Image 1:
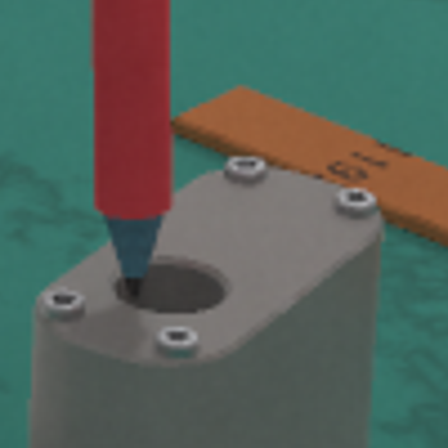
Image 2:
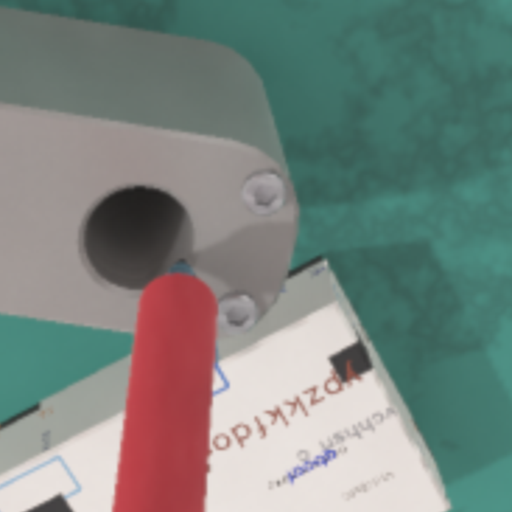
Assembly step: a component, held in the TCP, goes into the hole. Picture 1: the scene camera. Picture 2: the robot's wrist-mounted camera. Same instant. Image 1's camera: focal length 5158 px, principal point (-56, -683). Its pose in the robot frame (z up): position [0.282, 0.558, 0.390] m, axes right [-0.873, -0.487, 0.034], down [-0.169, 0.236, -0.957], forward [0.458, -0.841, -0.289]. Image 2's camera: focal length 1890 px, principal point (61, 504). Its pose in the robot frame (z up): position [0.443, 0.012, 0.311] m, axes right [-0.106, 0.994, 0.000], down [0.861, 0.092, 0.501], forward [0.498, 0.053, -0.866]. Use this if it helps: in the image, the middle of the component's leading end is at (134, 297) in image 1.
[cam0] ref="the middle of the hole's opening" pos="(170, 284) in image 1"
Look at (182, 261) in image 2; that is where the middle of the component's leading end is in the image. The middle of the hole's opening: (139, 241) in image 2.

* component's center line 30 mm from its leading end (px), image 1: (131, 64)
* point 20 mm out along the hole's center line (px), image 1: (177, 138)
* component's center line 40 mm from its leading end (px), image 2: (165, 439)
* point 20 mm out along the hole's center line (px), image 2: (145, 307)
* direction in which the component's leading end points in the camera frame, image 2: [0.10, -0.58, 0.81]
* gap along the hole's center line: 0.2 mm
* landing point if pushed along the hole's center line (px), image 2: (182, 260)
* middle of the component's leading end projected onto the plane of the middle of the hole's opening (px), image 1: (134, 298)
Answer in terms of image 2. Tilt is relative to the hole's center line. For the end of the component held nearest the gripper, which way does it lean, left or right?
left
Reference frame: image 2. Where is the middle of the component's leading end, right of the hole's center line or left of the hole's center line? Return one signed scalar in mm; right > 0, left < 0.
5.1
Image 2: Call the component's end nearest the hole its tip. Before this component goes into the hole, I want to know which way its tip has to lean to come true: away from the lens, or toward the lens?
Away from the lens
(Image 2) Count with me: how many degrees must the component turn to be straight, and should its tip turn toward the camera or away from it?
5 degrees, away from the camera.
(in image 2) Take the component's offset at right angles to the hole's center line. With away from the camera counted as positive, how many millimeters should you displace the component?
-3.3 mm
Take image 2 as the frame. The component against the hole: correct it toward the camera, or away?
toward the camera
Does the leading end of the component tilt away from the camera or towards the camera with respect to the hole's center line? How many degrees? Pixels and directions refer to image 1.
towards, 7°
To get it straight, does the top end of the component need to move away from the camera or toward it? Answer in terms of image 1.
Toward
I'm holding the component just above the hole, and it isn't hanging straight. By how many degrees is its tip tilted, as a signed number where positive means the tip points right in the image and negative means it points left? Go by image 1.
3°
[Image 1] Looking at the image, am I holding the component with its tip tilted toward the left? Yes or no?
No
